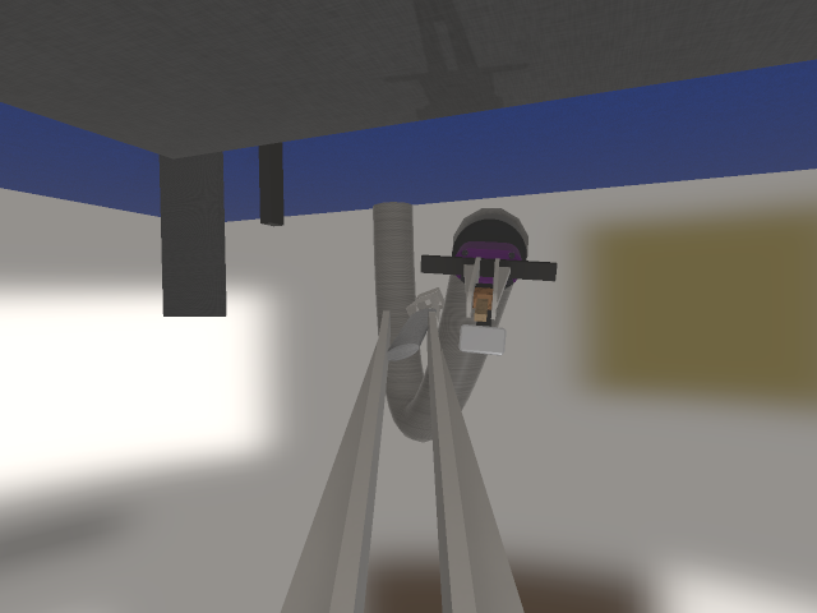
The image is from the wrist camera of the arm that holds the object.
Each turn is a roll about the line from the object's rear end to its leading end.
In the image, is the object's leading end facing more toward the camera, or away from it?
away
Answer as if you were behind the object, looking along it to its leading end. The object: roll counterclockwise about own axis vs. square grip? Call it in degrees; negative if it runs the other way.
24
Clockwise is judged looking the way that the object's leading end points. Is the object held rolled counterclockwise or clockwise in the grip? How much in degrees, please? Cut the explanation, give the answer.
counterclockwise, 24°
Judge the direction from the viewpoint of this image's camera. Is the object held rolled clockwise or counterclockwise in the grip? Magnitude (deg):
counterclockwise, 24°
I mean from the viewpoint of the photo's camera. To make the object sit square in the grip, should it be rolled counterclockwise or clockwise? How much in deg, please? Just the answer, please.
clockwise, 24°
